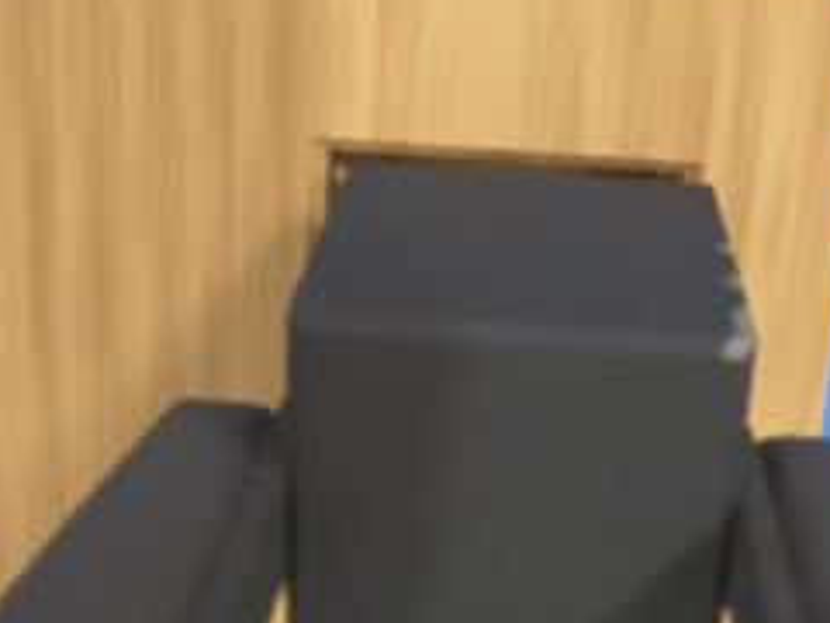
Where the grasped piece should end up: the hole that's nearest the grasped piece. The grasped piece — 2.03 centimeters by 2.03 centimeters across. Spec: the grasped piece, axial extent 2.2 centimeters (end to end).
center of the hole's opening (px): (494, 331)
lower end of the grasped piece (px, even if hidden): (522, 333)
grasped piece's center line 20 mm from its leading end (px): (511, 509)
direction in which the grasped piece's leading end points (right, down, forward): [0.01, -0.35, 0.94]
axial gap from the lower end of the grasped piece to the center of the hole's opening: 4 mm
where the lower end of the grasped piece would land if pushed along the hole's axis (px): (519, 310)
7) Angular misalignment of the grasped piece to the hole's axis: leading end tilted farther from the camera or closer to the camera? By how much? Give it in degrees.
closer, 1°
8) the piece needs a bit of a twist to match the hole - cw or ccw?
cw
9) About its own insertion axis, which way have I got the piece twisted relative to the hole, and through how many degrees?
Counterclockwise, through 2 degrees.
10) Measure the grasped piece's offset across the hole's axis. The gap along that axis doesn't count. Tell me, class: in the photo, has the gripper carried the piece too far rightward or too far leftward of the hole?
It has carried it too far rightward.
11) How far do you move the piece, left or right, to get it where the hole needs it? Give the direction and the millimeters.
2 mm left
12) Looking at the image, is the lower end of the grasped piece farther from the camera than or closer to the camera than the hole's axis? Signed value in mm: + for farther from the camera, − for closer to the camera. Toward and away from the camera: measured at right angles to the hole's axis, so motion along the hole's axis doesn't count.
-1
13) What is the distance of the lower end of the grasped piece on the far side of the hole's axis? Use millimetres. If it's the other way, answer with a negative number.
-1
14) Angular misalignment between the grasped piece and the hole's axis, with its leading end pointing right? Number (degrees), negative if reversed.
5
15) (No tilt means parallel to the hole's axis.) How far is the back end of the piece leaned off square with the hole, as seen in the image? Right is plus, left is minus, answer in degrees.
-5°
